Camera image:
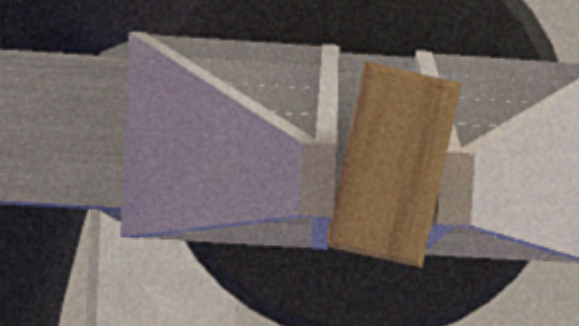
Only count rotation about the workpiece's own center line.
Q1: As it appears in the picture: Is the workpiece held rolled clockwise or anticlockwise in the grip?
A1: clockwise
